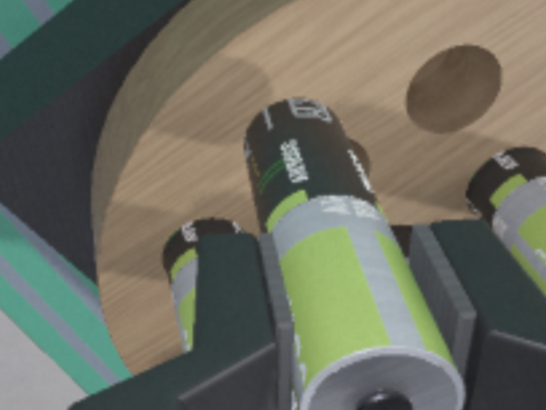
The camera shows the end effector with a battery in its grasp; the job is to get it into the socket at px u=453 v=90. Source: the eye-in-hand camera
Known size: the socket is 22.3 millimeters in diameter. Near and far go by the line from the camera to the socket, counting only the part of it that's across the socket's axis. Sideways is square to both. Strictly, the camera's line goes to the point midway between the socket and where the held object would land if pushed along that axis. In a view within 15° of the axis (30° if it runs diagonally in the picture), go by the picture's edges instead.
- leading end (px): [293, 142]
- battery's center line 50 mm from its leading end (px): [346, 303]
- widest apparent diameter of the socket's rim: 106 px
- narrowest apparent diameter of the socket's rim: 78 px
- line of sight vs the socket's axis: 39.3°
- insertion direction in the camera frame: [-0.13, -0.53, 0.84]
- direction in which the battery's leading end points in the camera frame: [0.00, -0.51, 0.86]
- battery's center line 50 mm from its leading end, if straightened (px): [384, 310]
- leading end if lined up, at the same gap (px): [477, 114]
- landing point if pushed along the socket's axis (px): [279, 117]

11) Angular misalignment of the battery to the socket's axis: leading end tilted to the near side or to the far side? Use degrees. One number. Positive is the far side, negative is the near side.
6.1

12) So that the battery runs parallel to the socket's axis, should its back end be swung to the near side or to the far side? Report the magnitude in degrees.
far side, 6.1°

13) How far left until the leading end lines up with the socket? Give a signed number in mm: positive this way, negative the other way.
-33

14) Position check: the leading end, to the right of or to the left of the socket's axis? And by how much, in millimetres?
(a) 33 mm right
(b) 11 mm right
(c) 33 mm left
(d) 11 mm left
c

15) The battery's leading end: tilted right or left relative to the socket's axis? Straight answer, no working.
right
